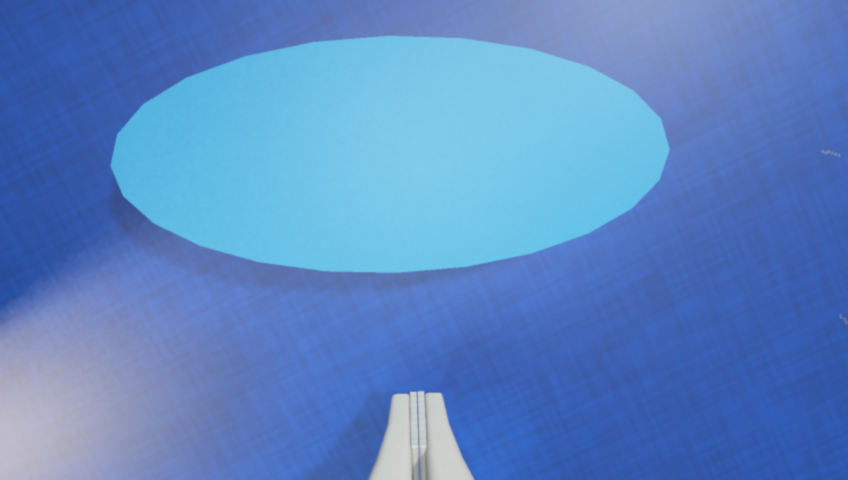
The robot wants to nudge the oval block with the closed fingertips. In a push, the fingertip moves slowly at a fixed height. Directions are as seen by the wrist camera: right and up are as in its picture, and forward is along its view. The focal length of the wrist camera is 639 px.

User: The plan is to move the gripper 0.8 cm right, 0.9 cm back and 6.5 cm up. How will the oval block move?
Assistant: It slides, and turns counterclockwise by about 30° (seen from above).

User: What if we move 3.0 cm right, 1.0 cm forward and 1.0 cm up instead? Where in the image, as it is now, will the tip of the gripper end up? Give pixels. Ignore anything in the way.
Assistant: [540, 359]
